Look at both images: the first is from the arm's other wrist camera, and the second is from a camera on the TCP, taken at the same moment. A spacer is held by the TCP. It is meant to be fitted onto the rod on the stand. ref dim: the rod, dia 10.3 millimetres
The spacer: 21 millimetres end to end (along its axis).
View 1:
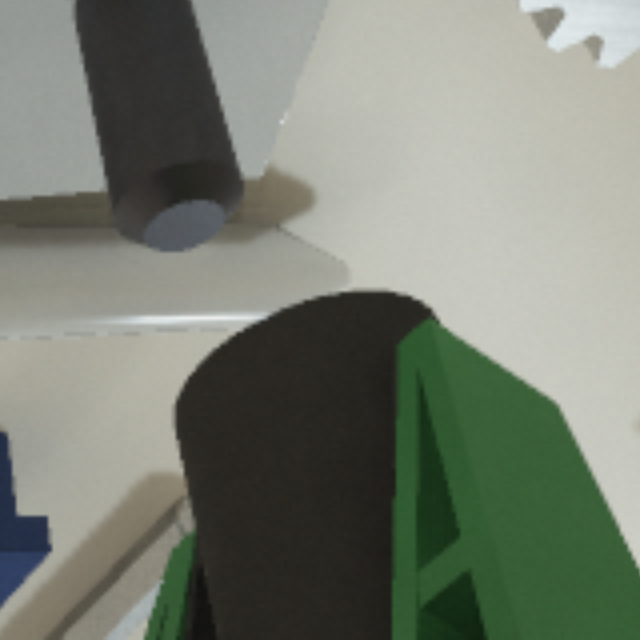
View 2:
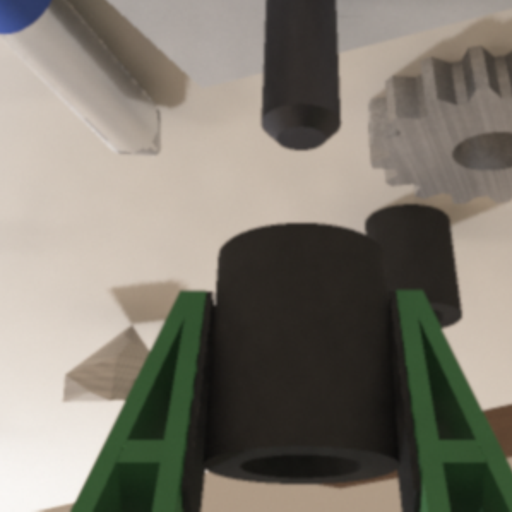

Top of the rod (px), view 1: (185, 226)
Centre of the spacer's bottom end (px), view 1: (309, 373)
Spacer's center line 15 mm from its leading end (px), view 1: (373, 592)
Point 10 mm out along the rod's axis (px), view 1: (215, 349)
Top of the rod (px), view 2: (301, 139)
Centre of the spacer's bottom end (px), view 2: (301, 254)
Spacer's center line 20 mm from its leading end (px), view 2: (301, 453)
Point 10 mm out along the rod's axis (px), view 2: (301, 220)
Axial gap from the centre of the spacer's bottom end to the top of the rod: 0.011 m
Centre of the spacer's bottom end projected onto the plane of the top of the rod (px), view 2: (301, 171)
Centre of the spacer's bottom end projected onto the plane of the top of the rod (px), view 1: (272, 247)

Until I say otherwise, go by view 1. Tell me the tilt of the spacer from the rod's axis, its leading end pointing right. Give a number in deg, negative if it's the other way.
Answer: 0.0

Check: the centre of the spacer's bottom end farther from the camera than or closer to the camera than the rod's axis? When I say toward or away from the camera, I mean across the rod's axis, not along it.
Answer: Farther

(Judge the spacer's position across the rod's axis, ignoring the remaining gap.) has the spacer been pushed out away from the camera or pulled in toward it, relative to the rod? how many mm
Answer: pushed out away from the camera, 7 mm

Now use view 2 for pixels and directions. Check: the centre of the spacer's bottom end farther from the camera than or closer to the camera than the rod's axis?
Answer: Farther

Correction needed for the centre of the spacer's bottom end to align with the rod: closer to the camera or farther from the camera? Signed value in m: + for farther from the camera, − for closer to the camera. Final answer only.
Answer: -0.009
